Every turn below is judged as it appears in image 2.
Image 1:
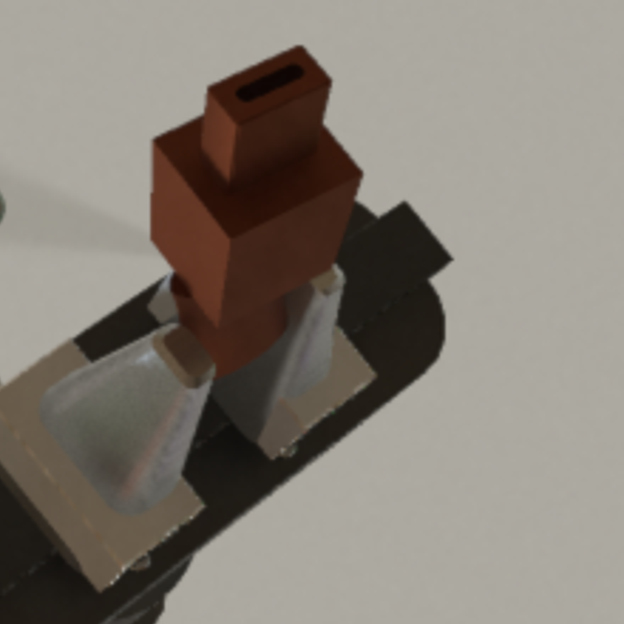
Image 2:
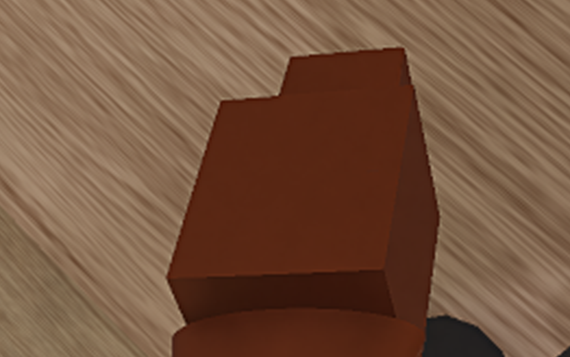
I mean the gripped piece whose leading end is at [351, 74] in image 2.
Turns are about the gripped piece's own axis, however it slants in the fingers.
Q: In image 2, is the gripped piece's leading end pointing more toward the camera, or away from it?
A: Away
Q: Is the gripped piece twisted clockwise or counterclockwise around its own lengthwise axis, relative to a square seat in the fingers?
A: Counterclockwise
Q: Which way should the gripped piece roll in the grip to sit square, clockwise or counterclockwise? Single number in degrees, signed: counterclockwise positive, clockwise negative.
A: -9
